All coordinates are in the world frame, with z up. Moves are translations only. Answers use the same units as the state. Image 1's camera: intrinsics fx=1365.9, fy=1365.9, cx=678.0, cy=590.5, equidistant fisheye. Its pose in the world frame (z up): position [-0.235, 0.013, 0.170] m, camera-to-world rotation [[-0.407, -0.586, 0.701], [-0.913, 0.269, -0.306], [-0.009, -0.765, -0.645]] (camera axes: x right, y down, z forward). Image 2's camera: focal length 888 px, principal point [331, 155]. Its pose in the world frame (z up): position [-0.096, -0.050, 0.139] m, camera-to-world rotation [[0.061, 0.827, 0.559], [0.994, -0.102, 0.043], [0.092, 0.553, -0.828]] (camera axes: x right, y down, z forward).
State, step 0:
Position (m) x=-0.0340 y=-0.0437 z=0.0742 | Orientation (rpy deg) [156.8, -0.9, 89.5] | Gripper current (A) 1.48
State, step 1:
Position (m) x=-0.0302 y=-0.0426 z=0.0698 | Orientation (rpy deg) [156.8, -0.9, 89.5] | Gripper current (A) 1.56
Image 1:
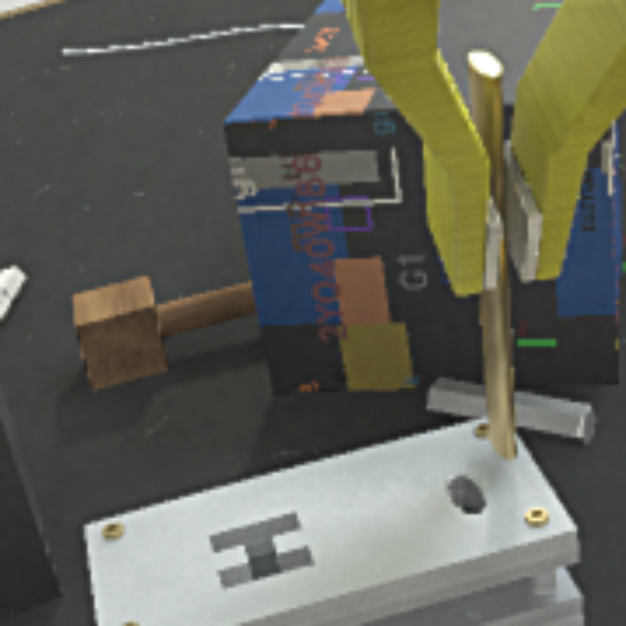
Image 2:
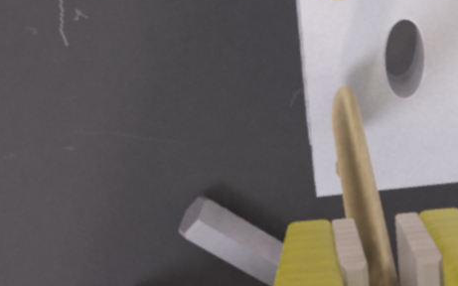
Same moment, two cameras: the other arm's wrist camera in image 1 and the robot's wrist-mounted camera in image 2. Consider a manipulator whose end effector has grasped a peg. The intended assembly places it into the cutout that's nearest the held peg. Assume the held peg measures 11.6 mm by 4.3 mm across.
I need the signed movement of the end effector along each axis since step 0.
x=0.0038 y=0.0011 z=-0.0044

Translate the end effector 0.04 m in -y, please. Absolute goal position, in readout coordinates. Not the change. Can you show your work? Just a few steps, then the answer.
Now at x=-0.0302 y=-0.0426 z=0.0698
Move by x=0.0000 y=-0.0400 z=0.0000
x: -0.0302 + 0.0000 = -0.0302
y: -0.0426 - 0.0400 = -0.0826
z: 0.0698 + 0.0000 = 0.0698
Final answer: x=-0.0302 y=-0.0826 z=0.0698

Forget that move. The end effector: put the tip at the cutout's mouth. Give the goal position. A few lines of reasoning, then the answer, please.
Now at x=-0.0302 y=-0.0426 z=0.0698
Move by x=-0.0067 y=0.0096 z=-0.0041
x: -0.0302 - 0.0067 = -0.0369
y: -0.0426 + 0.0096 = -0.0330
z: 0.0698 - 0.0041 = 0.0657
Final answer: x=-0.0369 y=-0.0330 z=0.0657
